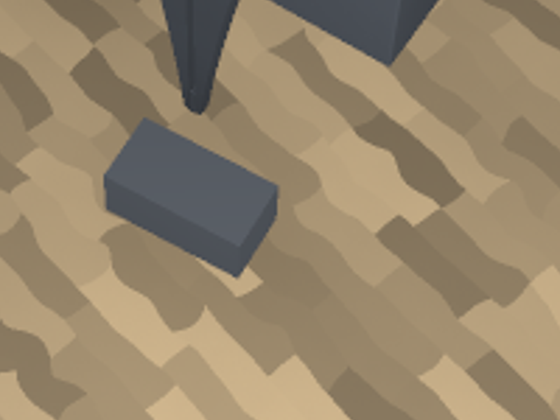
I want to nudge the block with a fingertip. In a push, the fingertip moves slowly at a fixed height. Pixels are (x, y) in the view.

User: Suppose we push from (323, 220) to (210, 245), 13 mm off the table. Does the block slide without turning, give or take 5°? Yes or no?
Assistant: No
